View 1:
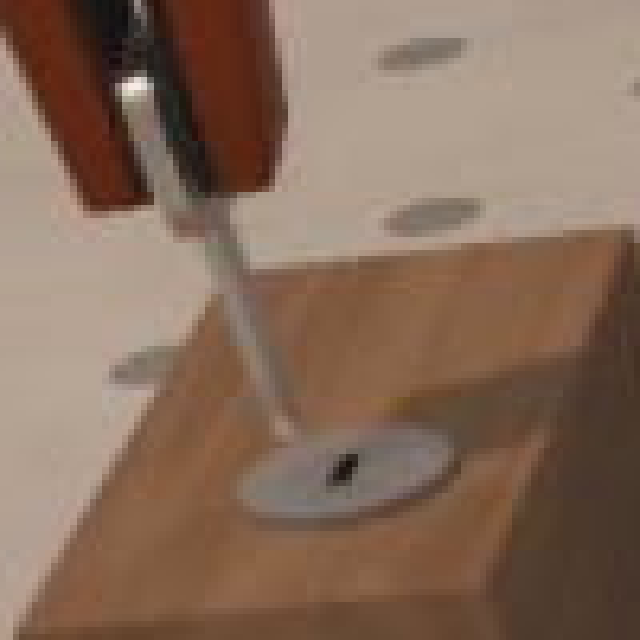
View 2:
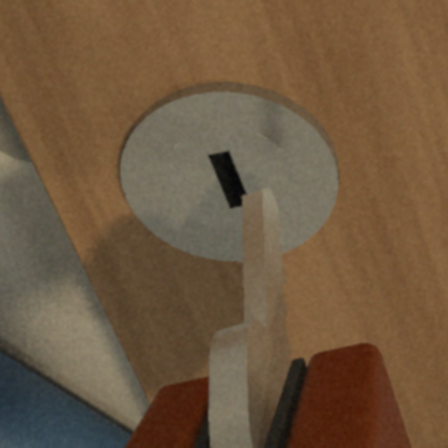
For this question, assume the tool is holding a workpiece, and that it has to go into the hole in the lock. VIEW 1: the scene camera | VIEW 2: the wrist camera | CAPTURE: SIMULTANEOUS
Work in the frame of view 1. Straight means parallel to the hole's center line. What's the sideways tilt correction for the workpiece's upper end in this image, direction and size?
Right, 7°
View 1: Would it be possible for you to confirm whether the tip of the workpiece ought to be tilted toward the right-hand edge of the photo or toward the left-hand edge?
It ought to be tilted toward the left-hand edge.
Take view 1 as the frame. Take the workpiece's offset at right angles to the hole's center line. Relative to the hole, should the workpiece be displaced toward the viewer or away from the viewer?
Toward the viewer
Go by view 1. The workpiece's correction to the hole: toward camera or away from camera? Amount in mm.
Toward camera, 0.7 mm.
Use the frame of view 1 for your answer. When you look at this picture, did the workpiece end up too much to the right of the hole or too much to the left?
left
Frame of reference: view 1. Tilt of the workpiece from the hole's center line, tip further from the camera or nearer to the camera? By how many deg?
Nearer, 3 deg
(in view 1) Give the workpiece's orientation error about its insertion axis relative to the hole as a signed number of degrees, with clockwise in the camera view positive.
-2°
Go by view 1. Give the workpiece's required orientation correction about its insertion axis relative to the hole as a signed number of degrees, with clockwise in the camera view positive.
2°
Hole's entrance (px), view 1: (344, 470)
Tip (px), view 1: (292, 434)
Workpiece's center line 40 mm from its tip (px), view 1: (149, 48)
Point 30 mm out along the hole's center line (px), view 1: (279, 177)
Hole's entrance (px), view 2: (229, 179)
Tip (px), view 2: (263, 198)
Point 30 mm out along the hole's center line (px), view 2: (179, 425)
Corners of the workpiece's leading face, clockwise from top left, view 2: (250, 193), (269, 187), (277, 203), (257, 209)
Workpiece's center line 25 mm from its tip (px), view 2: (270, 398)
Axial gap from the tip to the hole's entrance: 4.4 mm
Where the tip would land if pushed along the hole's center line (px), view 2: (268, 167)
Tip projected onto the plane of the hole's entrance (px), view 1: (302, 477)
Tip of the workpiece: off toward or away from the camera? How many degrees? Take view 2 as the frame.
Away, 3°
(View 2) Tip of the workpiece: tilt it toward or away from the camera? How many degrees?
Toward, 3°
